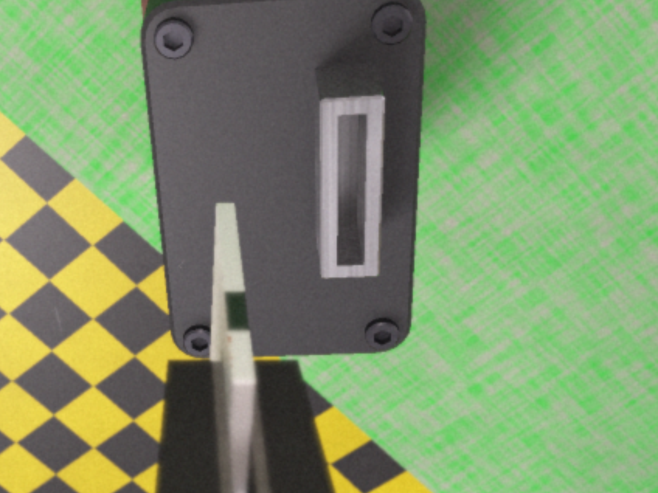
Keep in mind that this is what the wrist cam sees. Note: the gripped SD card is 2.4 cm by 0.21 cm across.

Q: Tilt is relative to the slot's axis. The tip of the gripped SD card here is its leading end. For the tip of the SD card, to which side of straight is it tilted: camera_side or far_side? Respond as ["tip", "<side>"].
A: ["tip", "camera_side"]
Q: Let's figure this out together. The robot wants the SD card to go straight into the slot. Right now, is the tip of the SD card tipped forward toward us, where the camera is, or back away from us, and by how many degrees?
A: Forward toward us, 3.5 degrees.
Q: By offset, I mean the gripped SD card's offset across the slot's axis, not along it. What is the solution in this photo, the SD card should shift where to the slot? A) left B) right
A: B
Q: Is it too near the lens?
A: Yes
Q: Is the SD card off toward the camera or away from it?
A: toward
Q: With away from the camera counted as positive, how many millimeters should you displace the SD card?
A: 8.2 mm
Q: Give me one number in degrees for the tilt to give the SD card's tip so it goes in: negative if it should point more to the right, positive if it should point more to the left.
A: -3.4°
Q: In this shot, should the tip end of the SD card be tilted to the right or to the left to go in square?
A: It should be tilted to the right.
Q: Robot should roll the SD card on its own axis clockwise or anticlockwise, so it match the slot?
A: anticlockwise
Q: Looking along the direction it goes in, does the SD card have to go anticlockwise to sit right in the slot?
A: Yes
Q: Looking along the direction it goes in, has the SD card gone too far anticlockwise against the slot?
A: No
